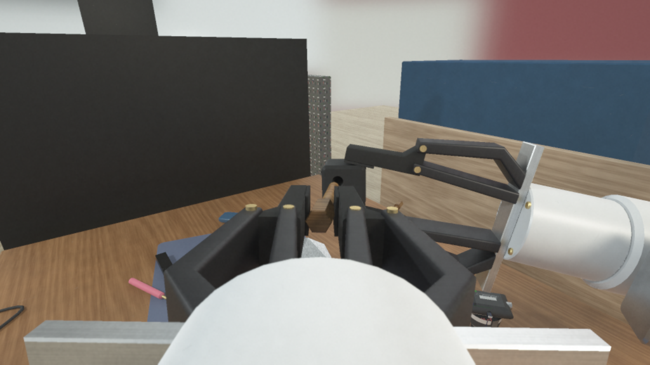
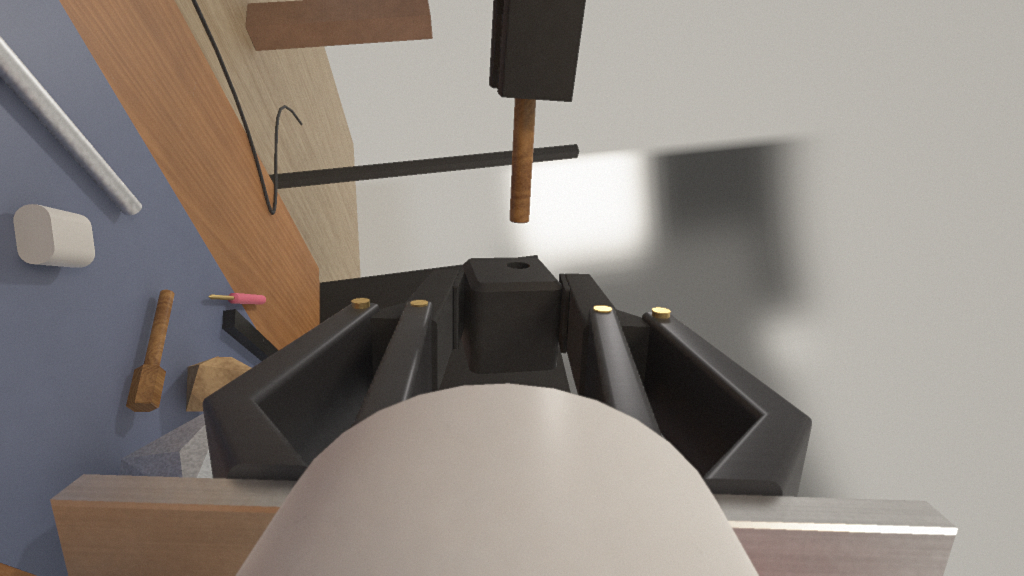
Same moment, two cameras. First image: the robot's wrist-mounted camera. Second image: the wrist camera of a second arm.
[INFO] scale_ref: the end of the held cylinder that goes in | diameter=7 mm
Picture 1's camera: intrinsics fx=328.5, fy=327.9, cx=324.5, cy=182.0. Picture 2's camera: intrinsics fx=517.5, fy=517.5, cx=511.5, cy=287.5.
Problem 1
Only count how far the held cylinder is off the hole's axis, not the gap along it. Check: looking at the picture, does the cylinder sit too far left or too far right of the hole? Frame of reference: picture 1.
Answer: Too far left
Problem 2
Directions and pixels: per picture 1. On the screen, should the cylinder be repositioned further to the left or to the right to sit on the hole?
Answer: It should be repositioned further to the right.
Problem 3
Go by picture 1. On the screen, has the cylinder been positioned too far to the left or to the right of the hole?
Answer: It has been positioned too far to the left.
